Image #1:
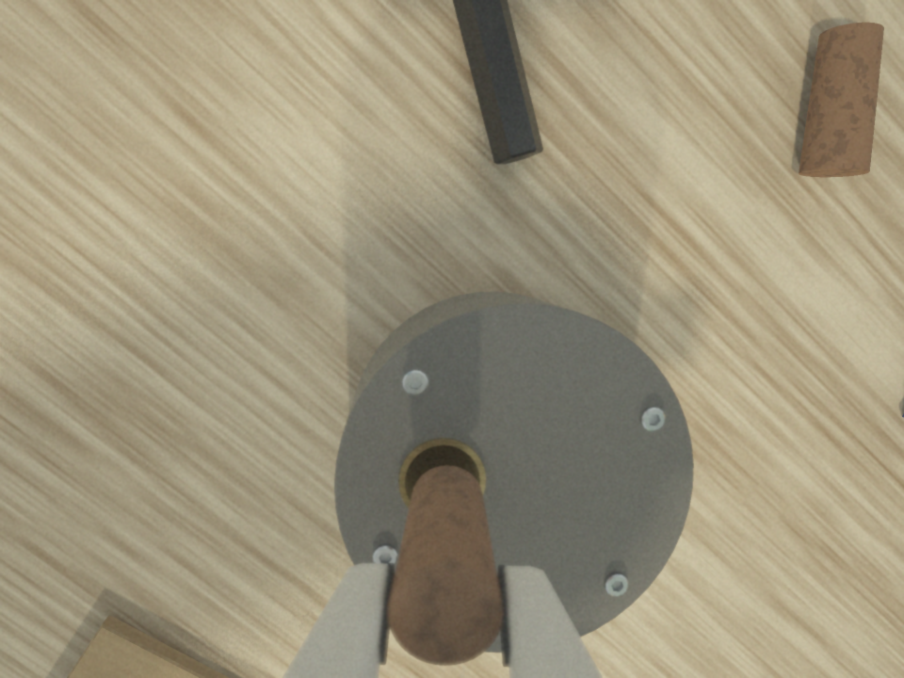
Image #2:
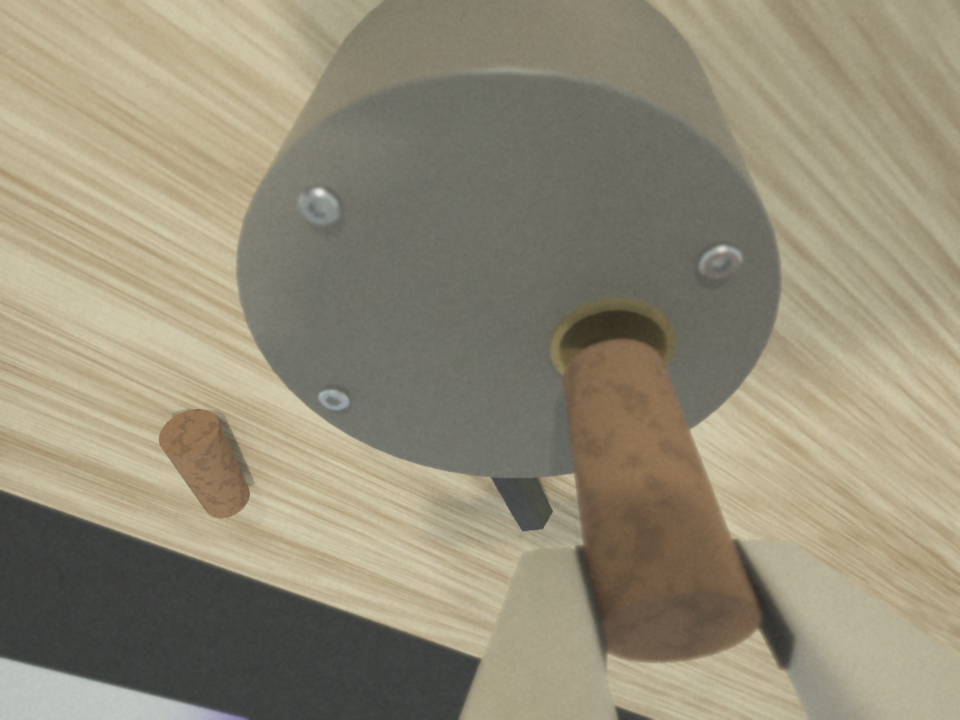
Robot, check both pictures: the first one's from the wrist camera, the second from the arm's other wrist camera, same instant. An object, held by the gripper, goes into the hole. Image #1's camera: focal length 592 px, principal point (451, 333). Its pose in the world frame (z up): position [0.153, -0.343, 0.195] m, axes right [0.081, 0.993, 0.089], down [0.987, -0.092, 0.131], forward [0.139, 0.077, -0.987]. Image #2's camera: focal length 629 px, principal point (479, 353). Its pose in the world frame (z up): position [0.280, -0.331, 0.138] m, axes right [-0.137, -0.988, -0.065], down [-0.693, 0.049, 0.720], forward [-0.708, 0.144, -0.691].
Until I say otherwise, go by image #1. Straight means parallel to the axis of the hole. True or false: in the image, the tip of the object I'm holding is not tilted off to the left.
True
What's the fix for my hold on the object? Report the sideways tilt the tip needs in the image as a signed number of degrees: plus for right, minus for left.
-6°
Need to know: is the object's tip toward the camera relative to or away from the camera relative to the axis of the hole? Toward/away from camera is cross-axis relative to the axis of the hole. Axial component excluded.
Away
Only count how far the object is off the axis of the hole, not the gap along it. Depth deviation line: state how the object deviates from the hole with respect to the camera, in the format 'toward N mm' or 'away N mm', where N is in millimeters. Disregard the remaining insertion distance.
away 1 mm
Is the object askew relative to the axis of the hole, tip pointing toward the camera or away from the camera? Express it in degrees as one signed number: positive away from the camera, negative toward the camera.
-2
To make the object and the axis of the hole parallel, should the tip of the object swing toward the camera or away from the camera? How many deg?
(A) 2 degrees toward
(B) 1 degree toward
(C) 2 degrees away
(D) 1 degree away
C
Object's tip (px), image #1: (447, 499)
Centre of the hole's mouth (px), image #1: (442, 481)
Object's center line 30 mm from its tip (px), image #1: (445, 581)
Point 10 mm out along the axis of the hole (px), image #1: (446, 499)
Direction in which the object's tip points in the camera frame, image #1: [0.00, -0.18, 0.98]
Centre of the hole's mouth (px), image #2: (612, 349)
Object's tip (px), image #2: (613, 377)
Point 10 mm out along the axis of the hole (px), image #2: (617, 397)
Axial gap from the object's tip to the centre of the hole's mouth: 7 mm
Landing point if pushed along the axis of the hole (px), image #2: (609, 344)
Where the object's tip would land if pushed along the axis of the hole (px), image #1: (444, 486)
